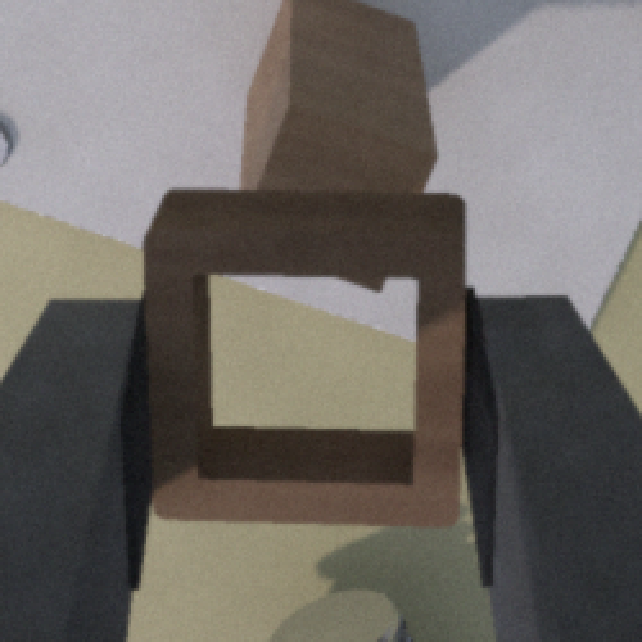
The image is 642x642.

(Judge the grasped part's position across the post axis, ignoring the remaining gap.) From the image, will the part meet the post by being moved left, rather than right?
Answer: No

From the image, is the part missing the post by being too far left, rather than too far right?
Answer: Yes
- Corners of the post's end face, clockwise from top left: [289, 103], [438, 157], [380, 293], [235, 243]
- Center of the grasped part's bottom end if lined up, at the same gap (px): [338, 254]

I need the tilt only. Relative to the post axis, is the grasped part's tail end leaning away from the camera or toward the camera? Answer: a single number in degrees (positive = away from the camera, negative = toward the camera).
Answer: -4

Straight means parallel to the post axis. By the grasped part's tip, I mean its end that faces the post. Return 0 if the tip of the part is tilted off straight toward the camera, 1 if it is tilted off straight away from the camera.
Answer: 1
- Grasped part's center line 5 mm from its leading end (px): [309, 356]
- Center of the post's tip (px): [335, 200]
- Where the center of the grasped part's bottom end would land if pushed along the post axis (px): [313, 275]
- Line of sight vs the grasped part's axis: 21°
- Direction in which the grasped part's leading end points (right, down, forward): [0.07, -0.37, 0.93]

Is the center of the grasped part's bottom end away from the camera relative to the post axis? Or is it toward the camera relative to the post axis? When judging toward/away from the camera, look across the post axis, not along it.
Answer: Away

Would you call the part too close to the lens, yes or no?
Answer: No
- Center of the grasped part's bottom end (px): [314, 332]

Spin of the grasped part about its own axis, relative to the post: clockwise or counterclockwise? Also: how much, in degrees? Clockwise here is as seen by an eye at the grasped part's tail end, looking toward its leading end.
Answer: Counterclockwise, 21°
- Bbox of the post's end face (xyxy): [235, 103, 438, 293]
